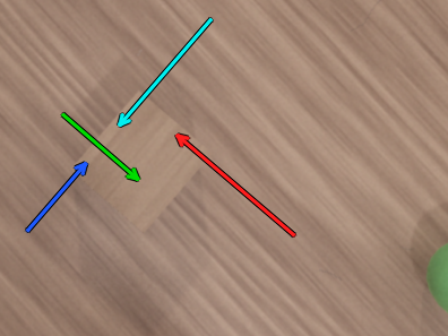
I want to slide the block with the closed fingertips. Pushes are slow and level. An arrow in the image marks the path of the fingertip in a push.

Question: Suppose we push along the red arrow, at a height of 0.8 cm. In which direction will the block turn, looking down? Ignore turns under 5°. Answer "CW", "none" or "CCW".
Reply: CCW
